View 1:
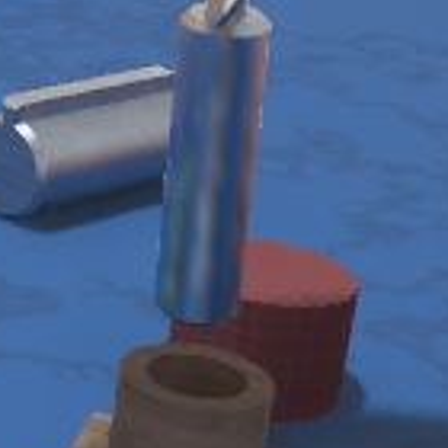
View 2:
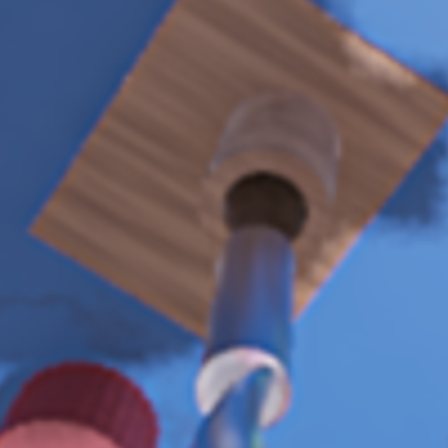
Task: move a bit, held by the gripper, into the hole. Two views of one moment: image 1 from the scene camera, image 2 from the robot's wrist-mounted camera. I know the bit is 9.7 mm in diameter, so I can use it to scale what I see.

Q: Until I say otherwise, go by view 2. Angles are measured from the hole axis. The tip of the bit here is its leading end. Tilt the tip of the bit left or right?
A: Right
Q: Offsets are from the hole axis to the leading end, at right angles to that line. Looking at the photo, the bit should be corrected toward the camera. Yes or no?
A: Yes
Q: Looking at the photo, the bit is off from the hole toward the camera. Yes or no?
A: No
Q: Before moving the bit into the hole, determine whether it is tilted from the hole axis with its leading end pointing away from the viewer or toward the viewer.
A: Away
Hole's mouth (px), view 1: (196, 375)
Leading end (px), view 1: (195, 310)
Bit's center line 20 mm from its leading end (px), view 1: (212, 148)
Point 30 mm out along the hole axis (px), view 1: (235, 124)
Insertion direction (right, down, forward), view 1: [-0.09, 0.95, 0.31]
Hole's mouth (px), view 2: (264, 211)
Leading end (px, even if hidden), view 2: (257, 257)
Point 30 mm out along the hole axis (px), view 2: (236, 323)
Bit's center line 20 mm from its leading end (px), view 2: (250, 327)
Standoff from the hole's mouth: 6.4 mm
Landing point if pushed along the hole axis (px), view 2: (262, 236)
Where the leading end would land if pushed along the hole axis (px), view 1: (187, 361)
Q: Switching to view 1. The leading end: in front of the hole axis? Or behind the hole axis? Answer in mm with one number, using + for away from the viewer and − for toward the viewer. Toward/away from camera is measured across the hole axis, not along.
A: +3.4
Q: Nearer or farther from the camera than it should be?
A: farther
